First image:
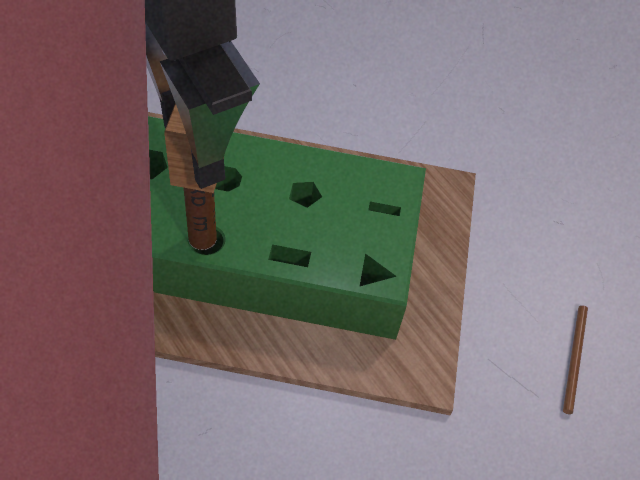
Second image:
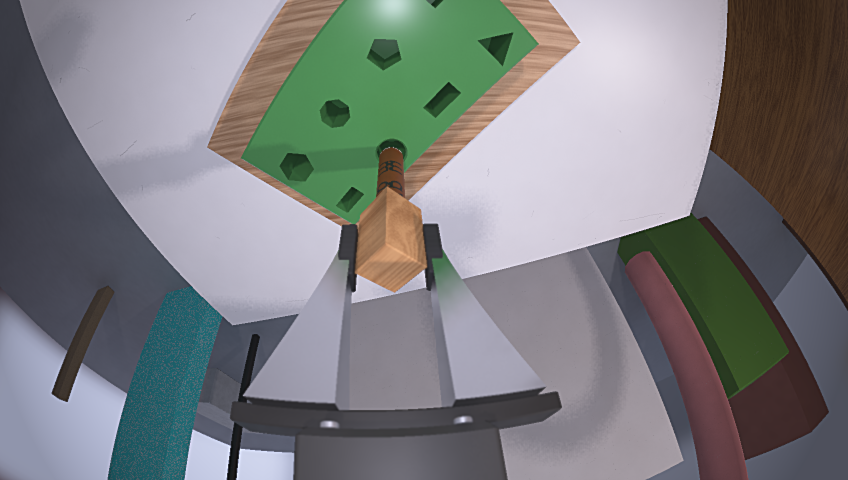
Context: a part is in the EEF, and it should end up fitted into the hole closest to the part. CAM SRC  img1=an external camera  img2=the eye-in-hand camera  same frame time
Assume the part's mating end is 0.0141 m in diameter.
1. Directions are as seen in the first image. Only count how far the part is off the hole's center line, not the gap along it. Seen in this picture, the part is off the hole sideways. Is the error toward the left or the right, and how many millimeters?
Toward the left, 2 mm
